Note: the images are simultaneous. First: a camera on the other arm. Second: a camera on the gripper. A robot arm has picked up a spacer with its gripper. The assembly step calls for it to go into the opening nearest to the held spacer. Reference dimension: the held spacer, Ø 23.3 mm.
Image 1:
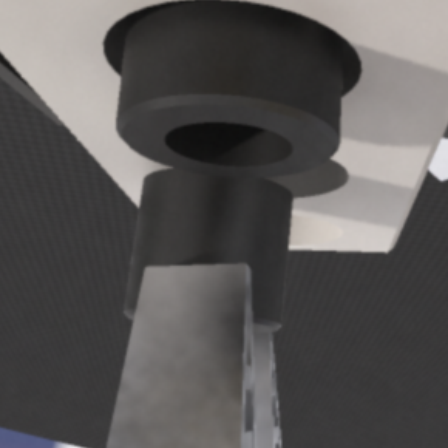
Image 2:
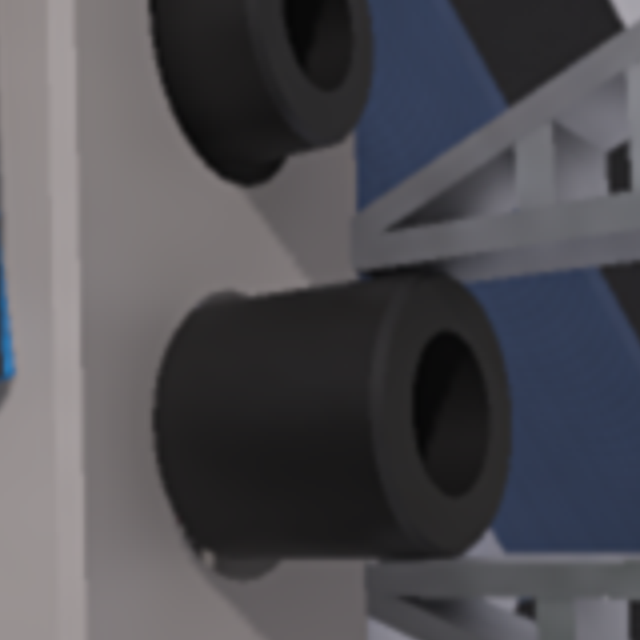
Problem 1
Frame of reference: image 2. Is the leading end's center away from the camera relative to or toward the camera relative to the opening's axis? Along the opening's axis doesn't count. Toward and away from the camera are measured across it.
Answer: Toward

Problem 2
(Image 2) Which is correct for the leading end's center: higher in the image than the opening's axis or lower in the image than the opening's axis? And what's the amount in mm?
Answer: Higher, 1 mm

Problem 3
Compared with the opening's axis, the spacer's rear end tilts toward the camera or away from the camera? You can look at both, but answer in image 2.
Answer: Toward

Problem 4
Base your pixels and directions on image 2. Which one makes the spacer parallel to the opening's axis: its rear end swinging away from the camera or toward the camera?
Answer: Away

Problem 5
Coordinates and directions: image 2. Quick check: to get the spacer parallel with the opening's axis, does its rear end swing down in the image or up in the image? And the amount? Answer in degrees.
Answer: 0°

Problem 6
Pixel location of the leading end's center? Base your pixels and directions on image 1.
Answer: (219, 191)

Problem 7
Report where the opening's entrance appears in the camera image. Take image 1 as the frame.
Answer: (261, 174)

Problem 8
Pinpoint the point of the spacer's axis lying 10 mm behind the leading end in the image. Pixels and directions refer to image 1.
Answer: (211, 253)

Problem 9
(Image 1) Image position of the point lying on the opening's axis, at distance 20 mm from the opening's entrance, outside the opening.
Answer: (254, 301)

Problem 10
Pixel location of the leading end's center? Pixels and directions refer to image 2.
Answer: (231, 429)

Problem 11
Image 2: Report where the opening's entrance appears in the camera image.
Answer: (240, 435)

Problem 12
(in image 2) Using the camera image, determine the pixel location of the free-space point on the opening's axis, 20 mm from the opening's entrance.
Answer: (447, 420)

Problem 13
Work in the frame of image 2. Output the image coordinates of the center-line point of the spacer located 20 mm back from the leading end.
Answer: (444, 414)

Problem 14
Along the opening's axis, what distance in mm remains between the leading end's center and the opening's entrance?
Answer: 3 mm

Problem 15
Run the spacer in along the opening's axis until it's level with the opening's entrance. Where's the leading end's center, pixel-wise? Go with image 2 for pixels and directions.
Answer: (203, 432)

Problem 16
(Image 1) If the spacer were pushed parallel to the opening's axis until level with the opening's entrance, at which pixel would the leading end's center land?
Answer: (220, 173)
